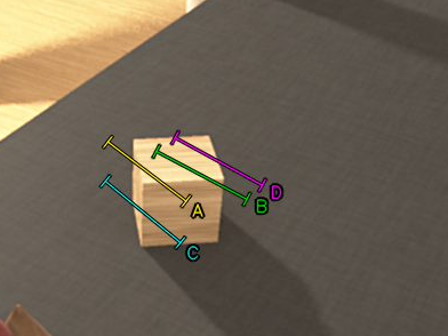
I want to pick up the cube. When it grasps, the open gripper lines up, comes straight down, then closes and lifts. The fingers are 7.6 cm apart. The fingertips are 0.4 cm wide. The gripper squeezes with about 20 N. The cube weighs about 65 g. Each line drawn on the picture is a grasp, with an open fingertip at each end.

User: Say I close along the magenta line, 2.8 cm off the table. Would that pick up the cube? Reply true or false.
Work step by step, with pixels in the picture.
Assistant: Open fingertips: (175, 137) and (262, 185)
Way in: clear.
Between the pads: nothing. They close 0.4 cm to the side of it.
Answer: false
